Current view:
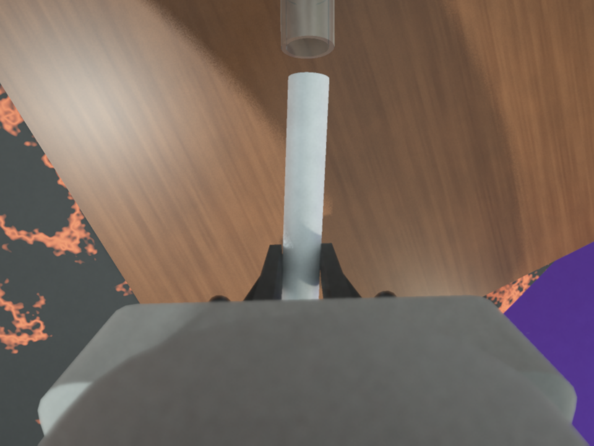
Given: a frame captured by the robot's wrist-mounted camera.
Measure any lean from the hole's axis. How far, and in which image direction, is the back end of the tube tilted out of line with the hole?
3° to the left
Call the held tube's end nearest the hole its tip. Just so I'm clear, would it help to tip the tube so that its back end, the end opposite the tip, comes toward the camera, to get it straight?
Yes
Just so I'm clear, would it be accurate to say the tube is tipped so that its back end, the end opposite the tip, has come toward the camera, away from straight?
No
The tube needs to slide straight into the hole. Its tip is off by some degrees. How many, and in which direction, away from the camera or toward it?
3 degrees, toward the camera.
